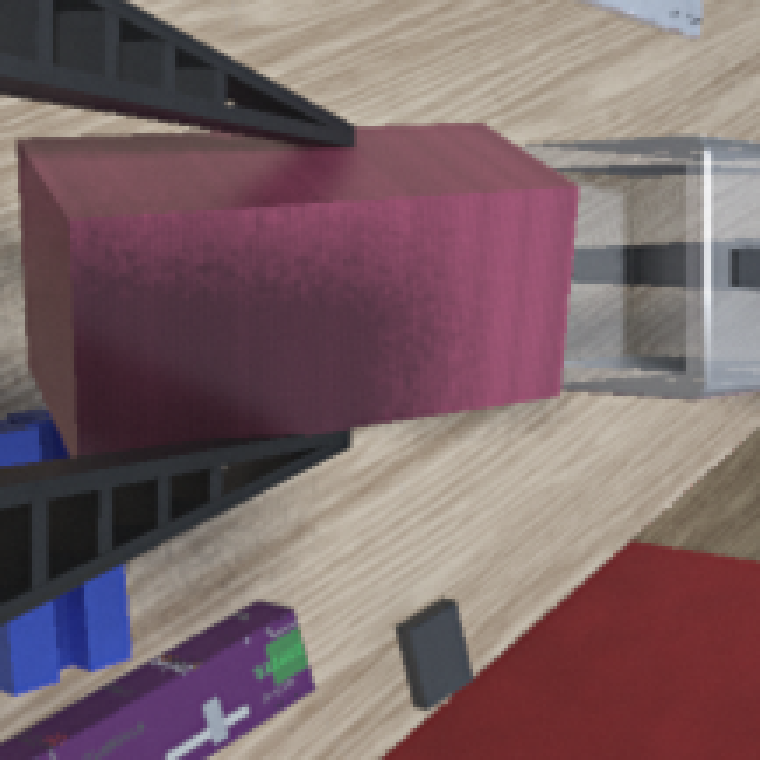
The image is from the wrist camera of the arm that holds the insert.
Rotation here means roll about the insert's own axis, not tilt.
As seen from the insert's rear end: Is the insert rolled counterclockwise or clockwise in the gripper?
Clockwise
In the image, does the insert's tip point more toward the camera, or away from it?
Away
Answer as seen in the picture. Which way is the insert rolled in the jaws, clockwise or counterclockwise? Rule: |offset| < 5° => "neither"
Clockwise
